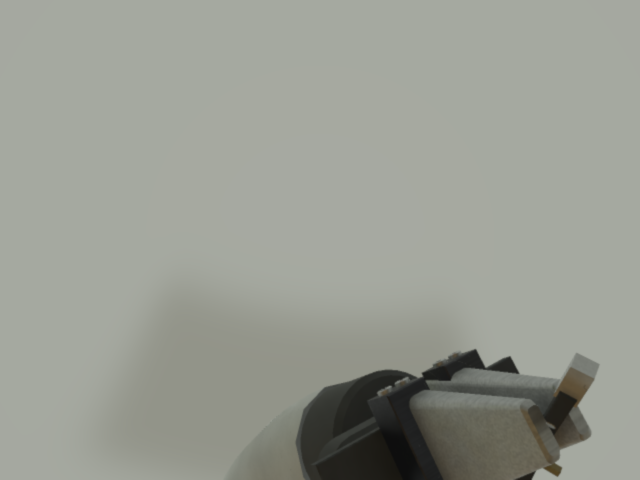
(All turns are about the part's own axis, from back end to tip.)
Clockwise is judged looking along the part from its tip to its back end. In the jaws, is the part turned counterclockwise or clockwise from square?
Counterclockwise

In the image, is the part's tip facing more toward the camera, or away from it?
Toward

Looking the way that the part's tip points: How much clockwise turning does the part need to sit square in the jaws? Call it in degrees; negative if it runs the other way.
-23
